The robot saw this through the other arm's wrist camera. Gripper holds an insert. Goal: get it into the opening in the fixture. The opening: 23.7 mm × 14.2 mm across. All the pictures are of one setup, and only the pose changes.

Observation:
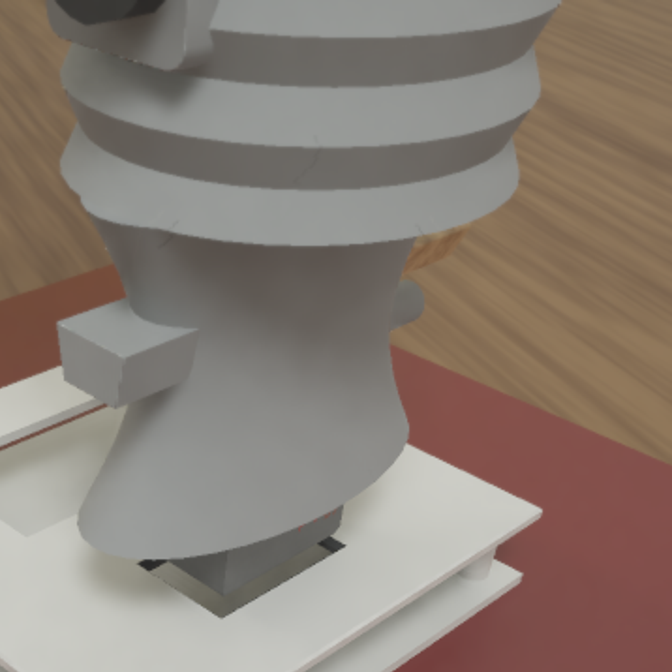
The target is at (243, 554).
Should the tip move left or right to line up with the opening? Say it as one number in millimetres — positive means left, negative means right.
0.0

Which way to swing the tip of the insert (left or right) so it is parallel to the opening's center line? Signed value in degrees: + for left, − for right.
0

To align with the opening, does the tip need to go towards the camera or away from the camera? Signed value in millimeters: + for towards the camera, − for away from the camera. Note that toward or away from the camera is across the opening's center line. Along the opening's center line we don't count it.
0.0
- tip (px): (244, 542)

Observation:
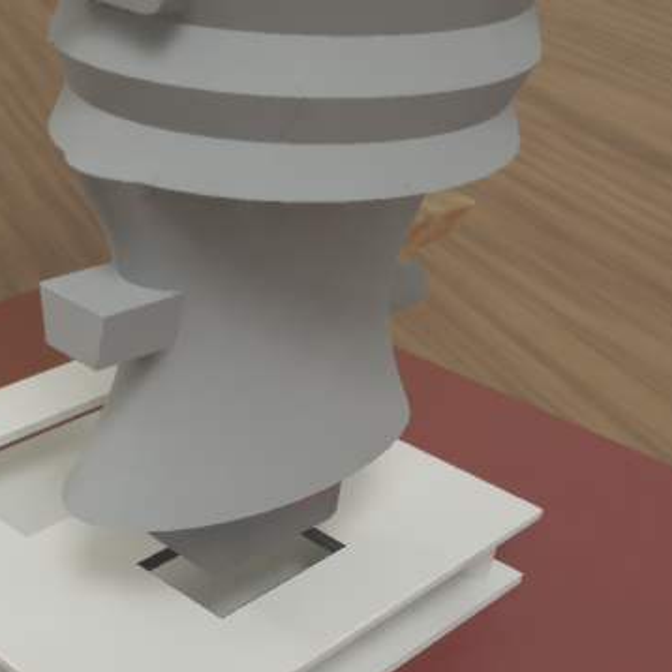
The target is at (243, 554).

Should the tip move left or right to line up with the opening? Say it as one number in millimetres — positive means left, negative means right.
-1.2

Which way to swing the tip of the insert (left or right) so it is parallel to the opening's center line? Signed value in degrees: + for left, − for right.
0

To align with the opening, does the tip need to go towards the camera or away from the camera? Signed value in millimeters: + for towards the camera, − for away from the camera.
-1.4
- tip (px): (237, 524)

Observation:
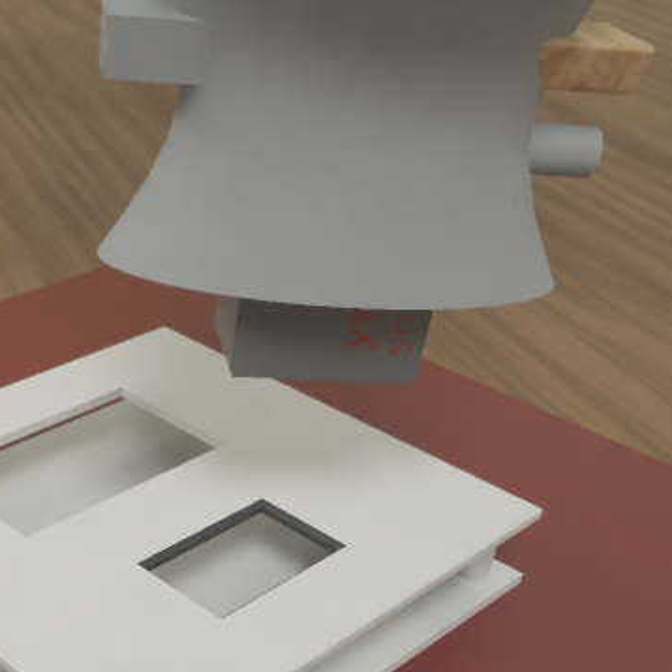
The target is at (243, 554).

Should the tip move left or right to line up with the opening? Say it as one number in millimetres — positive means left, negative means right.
+5.4

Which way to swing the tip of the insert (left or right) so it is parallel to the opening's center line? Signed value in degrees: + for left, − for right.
-2

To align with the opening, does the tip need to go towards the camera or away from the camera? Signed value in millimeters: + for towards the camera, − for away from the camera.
+7.5
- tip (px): (310, 358)

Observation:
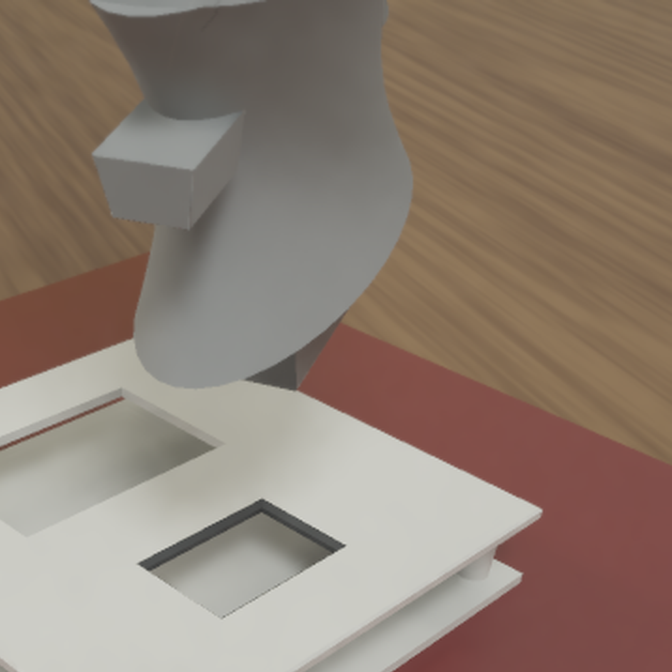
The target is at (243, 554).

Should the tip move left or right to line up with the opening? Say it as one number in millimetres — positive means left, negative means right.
+1.4

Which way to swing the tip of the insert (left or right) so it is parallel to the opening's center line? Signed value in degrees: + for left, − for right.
+8

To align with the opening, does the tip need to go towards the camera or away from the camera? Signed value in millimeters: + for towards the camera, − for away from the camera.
+9.7
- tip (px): (281, 328)

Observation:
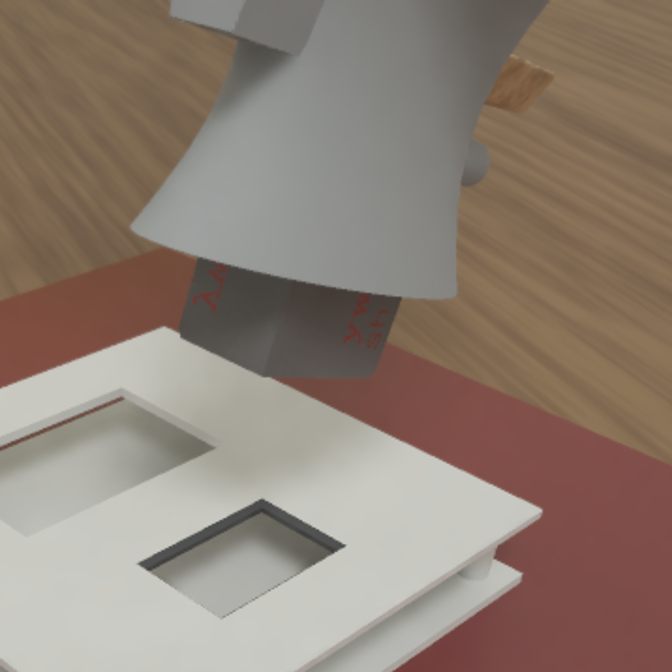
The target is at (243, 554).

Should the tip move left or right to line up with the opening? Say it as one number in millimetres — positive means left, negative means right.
+1.2

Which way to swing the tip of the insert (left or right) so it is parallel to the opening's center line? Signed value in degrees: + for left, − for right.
-11

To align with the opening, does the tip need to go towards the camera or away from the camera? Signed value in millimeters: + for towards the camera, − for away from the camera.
+2.5
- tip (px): (277, 359)

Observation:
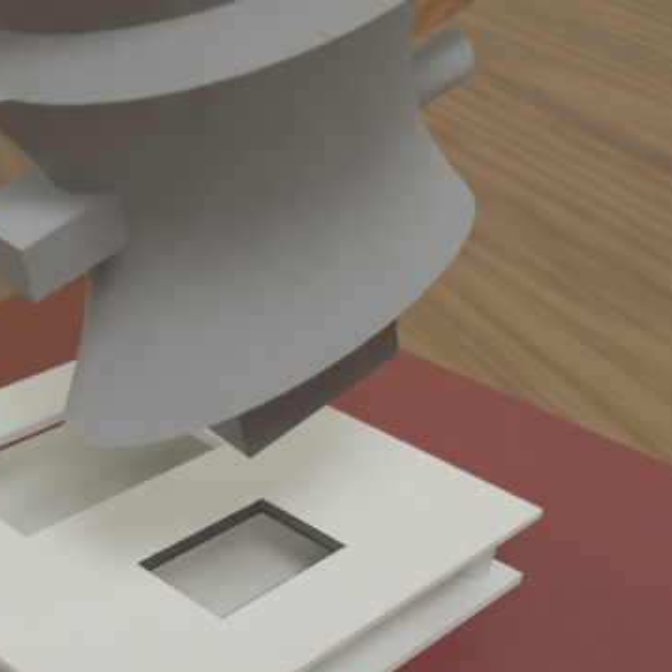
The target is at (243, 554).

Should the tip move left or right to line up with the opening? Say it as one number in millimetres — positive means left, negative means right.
+2.7

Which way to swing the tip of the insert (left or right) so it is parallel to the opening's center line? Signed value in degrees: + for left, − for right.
+13

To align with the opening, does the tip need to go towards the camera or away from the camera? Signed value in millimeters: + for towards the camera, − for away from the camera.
-2.6
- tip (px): (286, 384)

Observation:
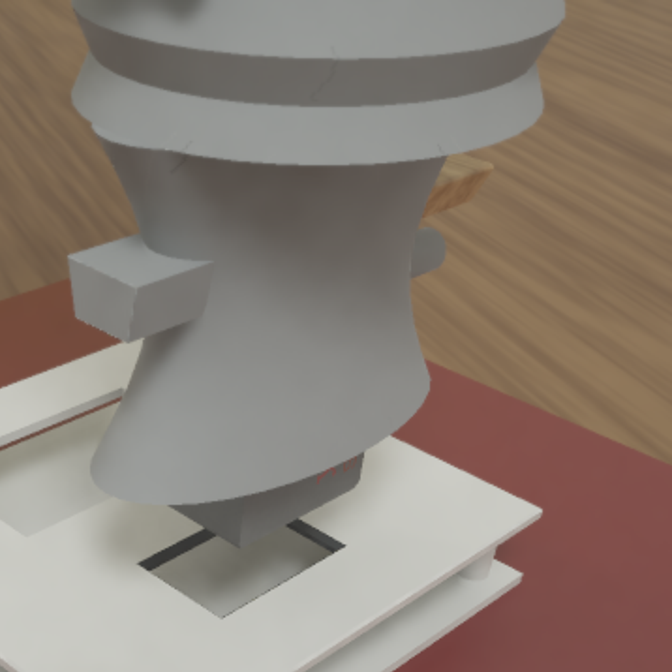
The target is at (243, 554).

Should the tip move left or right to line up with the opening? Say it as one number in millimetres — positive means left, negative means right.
+1.5

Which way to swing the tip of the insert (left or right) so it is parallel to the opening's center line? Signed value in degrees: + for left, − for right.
+1

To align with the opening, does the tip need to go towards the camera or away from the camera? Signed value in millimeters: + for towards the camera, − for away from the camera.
+1.3
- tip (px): (261, 497)

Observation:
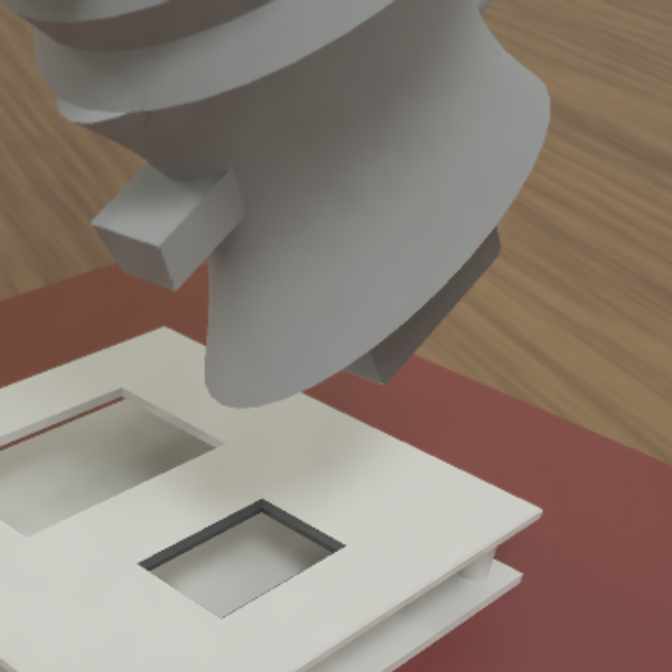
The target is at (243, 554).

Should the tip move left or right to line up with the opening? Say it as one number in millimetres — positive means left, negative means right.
+15.1

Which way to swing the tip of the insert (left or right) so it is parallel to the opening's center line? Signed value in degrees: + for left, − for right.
+22

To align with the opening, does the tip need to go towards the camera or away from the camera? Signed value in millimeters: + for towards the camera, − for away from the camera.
+11.8
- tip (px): (399, 307)
